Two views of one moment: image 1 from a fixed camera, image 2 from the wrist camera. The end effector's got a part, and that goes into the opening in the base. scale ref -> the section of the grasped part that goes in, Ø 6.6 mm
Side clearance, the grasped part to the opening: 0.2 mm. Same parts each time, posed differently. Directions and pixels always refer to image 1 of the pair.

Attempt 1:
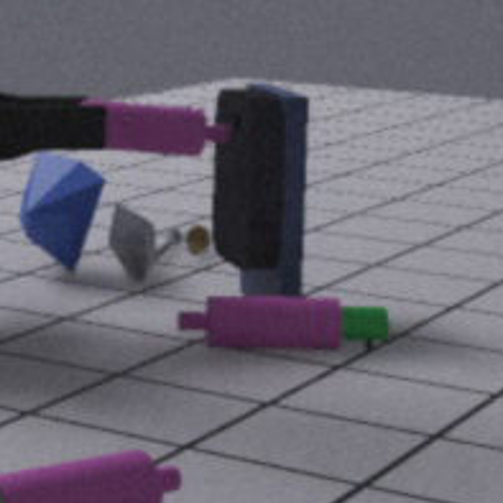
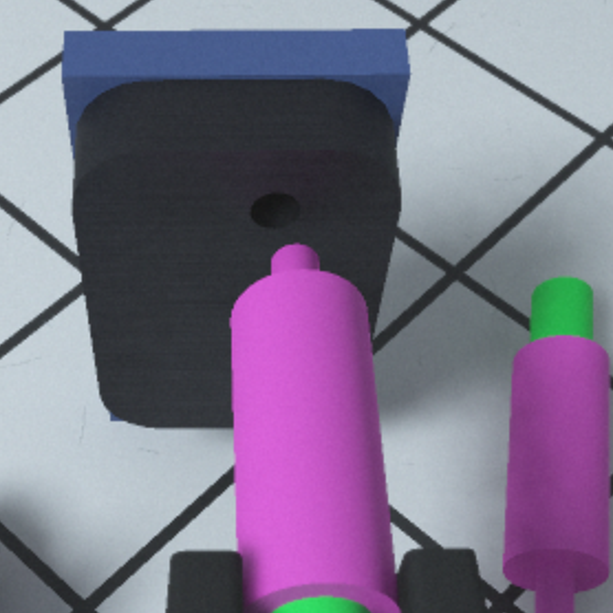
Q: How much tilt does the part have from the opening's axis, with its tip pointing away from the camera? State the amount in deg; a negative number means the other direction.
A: 0

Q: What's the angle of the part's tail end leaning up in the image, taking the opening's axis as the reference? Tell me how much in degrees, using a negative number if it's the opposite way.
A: +5

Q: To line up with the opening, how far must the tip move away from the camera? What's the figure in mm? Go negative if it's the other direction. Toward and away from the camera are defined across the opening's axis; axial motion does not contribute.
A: +2.1

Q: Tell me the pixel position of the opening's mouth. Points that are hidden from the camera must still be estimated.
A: [237, 122]

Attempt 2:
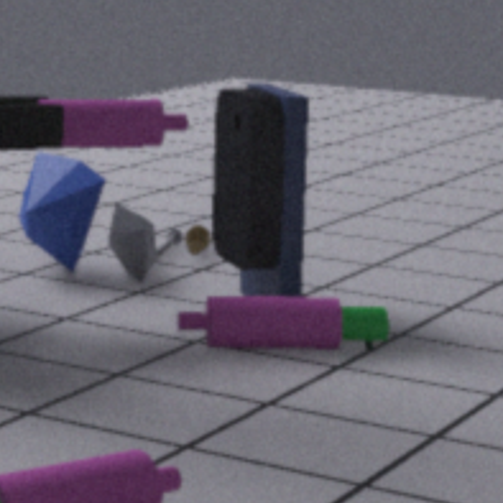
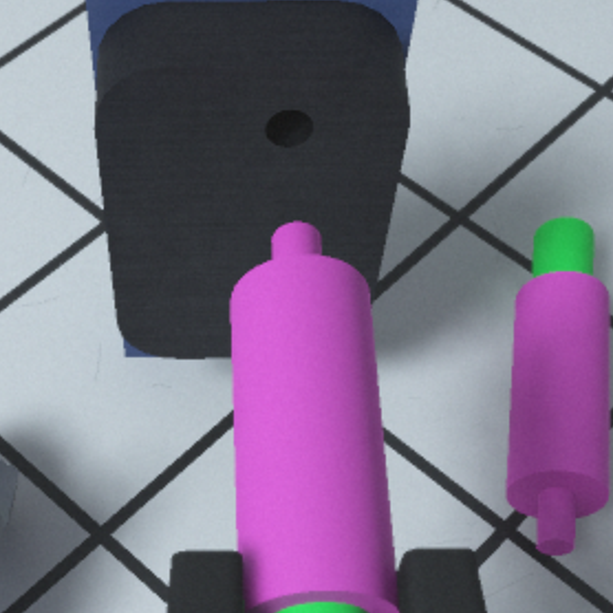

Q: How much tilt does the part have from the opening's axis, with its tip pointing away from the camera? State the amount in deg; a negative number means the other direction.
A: 0

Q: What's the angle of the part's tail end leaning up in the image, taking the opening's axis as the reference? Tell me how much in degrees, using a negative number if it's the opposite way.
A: 0

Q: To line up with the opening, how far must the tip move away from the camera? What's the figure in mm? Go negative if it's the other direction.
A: 0.0

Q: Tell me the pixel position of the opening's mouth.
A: [237, 122]

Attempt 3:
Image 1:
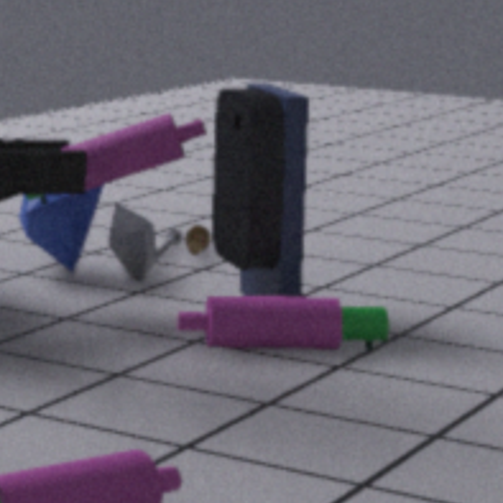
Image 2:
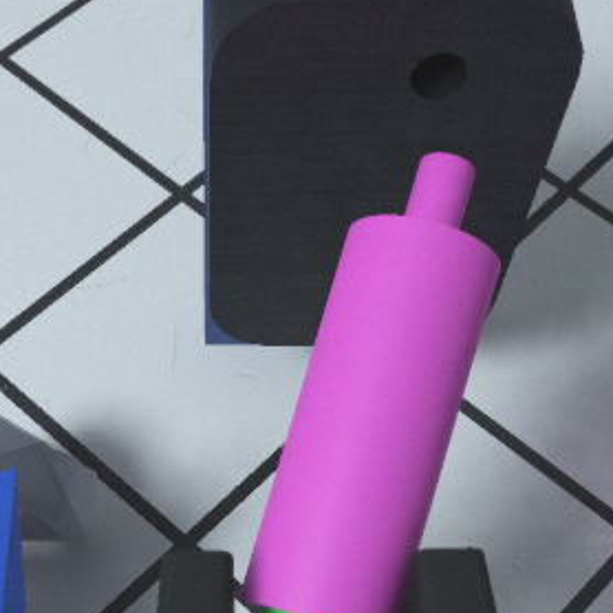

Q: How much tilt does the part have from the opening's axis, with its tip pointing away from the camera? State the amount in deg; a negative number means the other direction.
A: -21

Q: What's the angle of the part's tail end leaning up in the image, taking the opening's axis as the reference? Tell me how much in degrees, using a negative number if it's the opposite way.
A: -18

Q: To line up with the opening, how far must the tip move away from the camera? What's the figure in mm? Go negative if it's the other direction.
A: -0.1

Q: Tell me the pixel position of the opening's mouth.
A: [237, 122]
